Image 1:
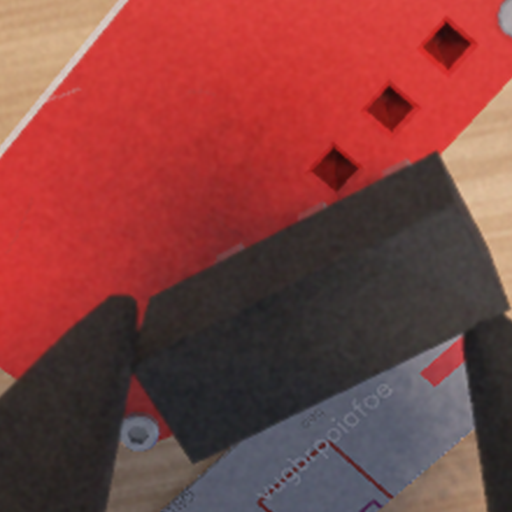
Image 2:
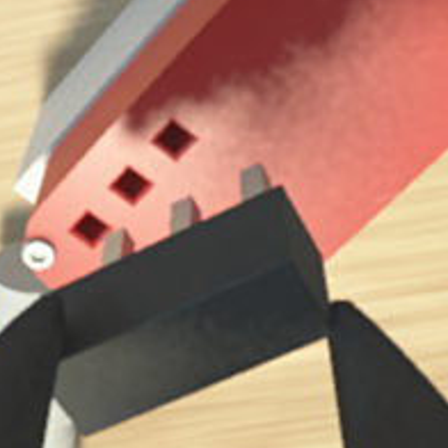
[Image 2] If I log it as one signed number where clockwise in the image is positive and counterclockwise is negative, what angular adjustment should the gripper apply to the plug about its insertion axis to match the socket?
-21°

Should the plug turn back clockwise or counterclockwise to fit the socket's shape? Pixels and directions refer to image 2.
counterclockwise

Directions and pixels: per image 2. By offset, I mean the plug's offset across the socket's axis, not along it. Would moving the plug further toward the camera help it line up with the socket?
No

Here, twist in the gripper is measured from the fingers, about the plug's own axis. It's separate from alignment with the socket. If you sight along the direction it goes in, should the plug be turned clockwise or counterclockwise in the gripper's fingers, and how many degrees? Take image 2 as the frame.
Clockwise, 30 degrees

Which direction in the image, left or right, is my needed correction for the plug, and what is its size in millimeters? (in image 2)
Left, 9.5 mm
